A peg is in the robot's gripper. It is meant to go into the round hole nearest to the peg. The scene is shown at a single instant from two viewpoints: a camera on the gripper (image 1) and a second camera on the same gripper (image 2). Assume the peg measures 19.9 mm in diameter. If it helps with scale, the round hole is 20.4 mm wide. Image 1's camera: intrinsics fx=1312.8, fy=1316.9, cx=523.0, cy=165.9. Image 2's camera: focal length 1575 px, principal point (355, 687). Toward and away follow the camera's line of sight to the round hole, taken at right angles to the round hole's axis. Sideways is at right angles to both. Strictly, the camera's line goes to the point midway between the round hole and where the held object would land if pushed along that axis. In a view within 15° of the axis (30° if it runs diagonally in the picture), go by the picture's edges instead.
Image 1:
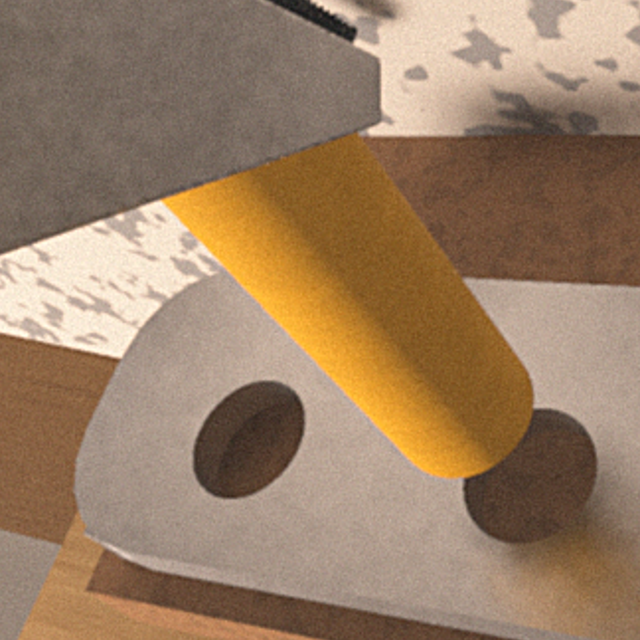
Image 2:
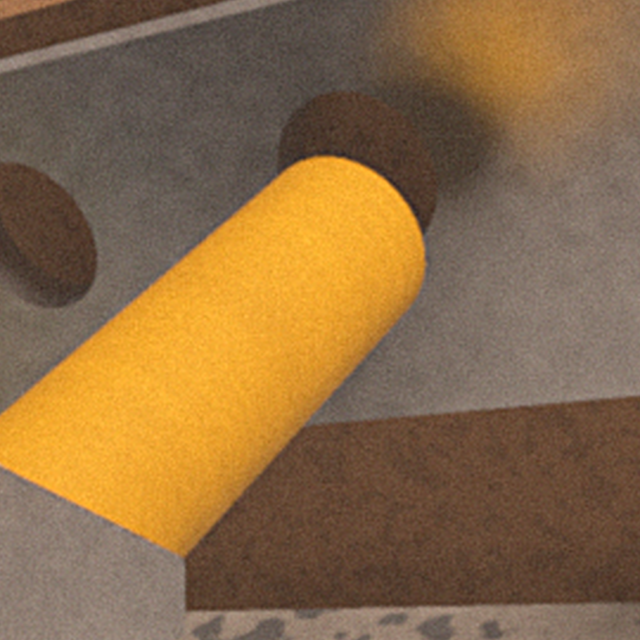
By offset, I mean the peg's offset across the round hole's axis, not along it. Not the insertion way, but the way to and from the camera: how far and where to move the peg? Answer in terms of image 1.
5 mm closer to the camera
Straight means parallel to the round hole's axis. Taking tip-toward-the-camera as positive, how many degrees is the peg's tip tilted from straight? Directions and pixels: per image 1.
-2 degrees
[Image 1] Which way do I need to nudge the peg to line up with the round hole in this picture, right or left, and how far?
Right, 1 mm
